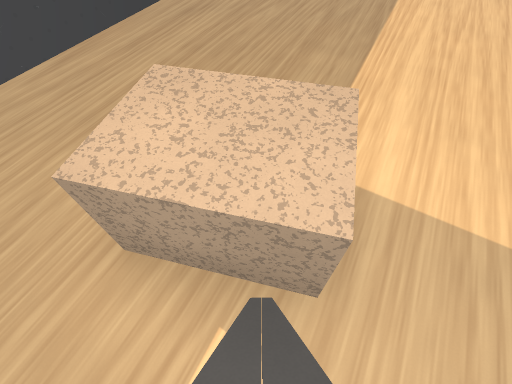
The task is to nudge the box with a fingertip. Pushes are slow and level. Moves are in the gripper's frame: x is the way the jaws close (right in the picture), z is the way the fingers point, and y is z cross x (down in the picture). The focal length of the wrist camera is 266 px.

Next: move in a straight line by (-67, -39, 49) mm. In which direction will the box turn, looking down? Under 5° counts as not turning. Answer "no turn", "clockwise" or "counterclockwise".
clockwise

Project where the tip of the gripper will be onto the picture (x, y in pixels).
(127, 173)

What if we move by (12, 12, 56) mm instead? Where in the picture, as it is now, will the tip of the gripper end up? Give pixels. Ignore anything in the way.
(281, 256)

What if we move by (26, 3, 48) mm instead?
(309, 248)
